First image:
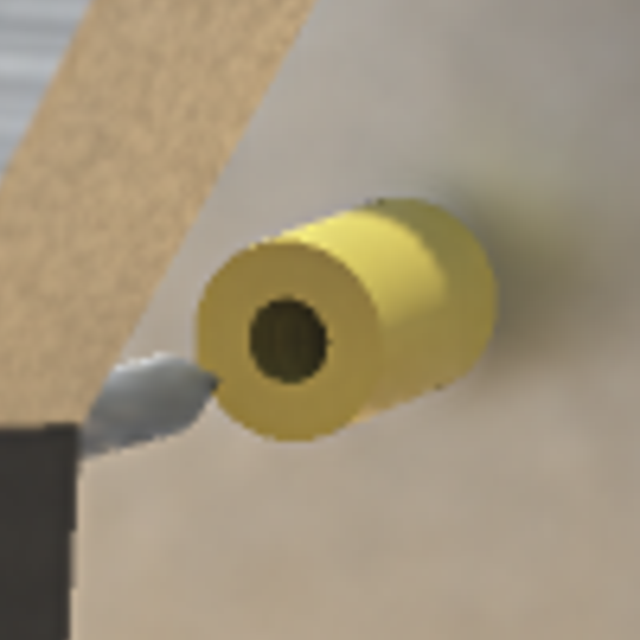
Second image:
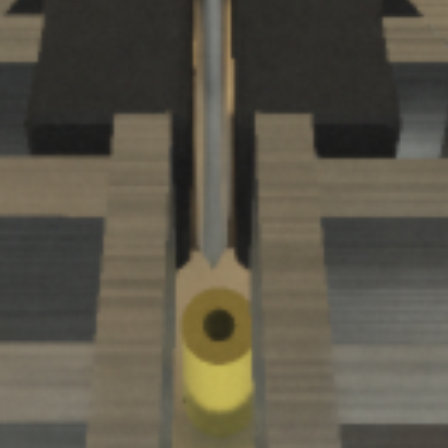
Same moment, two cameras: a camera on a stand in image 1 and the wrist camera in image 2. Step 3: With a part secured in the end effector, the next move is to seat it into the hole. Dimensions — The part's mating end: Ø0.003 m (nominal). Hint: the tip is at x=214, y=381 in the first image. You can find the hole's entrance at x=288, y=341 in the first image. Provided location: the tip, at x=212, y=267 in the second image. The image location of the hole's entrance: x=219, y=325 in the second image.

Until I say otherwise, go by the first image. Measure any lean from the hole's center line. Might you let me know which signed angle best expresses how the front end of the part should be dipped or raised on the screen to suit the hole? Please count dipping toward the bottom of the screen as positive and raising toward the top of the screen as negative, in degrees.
-2°
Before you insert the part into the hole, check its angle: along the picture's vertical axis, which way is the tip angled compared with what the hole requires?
Down
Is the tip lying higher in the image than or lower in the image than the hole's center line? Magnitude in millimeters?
0 mm
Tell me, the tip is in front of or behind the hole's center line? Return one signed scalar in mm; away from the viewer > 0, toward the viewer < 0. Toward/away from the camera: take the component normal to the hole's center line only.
0
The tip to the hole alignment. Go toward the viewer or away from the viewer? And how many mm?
0 mm
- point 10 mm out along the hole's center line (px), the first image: x=188, y=379
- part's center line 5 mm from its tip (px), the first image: x=161, y=395
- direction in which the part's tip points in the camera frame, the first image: [0.41, -0.11, 0.91]
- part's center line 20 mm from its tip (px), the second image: x=212, y=135
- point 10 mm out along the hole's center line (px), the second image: x=218, y=262
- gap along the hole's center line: 9 mm
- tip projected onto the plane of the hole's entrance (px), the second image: x=213, y=323
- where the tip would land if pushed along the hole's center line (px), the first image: x=301, y=347
